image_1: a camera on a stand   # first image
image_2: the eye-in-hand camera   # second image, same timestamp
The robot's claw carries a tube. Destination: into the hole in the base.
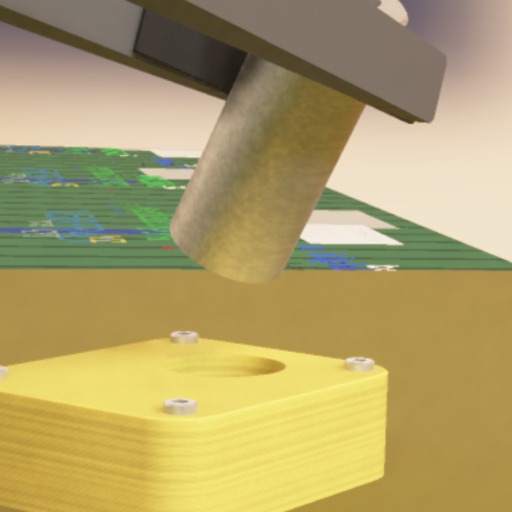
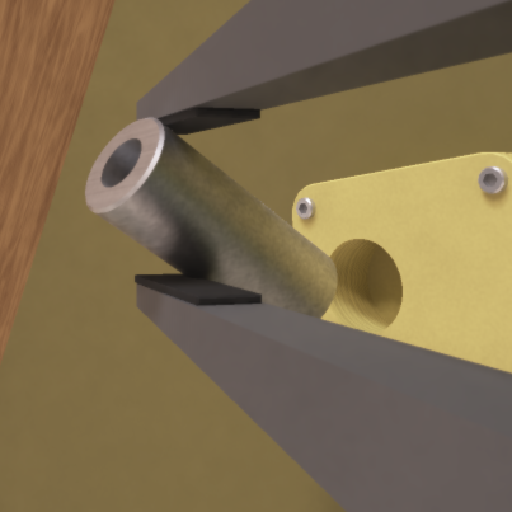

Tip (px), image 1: [227, 246]
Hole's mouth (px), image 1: [223, 365]
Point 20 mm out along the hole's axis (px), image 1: [226, 245]
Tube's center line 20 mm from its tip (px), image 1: [275, 146]
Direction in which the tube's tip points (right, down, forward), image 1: [-0.46, 0.79, 0.40]
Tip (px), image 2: [294, 291]
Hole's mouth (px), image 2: [361, 286]
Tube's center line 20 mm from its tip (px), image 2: [230, 243]
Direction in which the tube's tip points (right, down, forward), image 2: [0.74, 0.53, 0.41]
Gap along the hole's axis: 20 mm
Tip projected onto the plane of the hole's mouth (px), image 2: [360, 286]
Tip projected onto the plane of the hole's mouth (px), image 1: [224, 365]
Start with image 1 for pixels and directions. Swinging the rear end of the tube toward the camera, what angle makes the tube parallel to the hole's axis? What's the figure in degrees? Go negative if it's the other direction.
-23.4
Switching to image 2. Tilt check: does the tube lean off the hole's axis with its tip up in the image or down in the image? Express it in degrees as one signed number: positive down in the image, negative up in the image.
30.4
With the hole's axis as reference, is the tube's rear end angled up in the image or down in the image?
Up
